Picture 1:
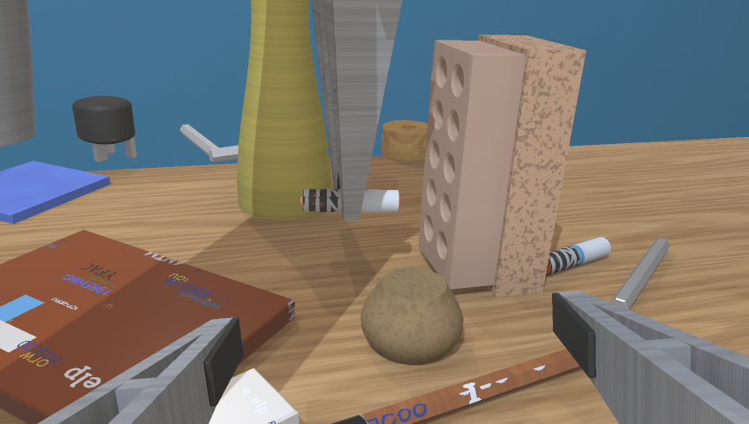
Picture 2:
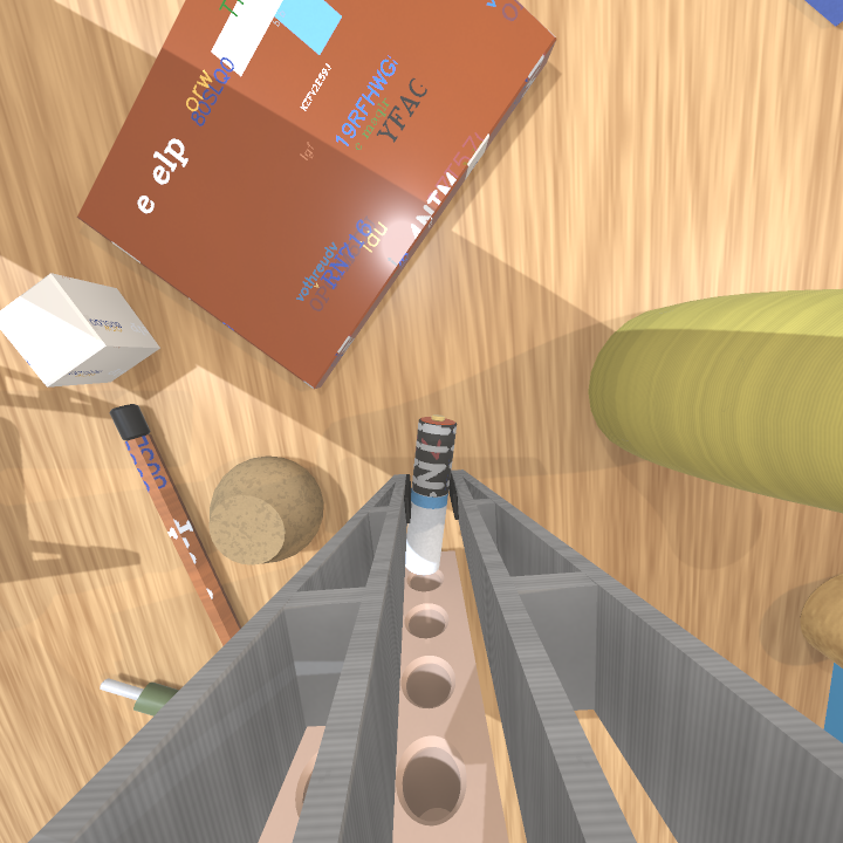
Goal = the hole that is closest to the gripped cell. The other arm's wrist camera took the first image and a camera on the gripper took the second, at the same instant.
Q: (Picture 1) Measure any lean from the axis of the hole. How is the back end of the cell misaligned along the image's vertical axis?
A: Tilted up
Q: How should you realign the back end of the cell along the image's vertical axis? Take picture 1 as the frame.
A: Tilt it down
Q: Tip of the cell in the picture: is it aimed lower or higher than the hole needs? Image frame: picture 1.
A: lower
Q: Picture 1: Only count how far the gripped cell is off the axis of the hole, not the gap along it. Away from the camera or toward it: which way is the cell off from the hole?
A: away
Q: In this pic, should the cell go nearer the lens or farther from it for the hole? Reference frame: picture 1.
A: Nearer
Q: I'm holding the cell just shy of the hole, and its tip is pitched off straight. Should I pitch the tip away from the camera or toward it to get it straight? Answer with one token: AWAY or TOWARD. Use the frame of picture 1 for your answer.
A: AWAY
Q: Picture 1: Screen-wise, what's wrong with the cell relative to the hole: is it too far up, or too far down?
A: It's too far down on the screen.
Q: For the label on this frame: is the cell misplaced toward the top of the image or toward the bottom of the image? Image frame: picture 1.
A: Bottom
